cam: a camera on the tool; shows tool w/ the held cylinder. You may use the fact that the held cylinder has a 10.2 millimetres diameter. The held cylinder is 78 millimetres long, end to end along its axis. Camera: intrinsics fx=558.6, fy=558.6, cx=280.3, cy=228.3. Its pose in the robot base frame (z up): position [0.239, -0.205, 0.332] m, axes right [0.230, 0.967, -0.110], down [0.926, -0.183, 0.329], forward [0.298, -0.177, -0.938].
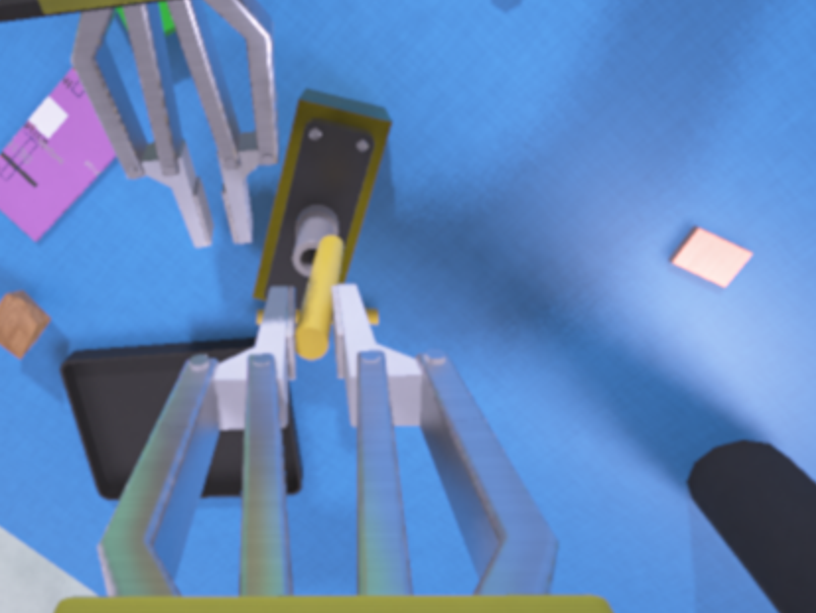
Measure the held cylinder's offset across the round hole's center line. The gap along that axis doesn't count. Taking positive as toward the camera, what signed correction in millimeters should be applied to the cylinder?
-6.8 mm
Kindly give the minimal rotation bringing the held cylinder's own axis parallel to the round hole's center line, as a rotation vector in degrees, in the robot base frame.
[-3, 1, 0]
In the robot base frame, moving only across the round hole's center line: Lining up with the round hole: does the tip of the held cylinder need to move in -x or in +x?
+x
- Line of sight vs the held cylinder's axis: 21 degrees
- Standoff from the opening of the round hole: 0.0004 m
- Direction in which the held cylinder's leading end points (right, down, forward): [0.16, -0.32, 0.94]
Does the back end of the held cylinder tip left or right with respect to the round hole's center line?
Left
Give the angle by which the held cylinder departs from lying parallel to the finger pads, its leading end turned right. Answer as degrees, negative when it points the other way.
7
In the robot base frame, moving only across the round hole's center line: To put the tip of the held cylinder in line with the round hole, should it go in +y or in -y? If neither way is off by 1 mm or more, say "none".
-y
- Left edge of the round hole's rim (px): (299, 258)
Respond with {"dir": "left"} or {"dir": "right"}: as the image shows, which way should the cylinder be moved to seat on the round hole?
{"dir": "left"}
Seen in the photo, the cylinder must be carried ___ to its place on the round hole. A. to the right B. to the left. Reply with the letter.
B
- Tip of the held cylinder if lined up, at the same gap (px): (312, 260)
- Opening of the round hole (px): (312, 259)
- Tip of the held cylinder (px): (331, 247)
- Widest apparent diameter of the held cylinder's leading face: 25 px
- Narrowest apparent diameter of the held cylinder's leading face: 23 px
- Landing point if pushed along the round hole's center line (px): (331, 246)
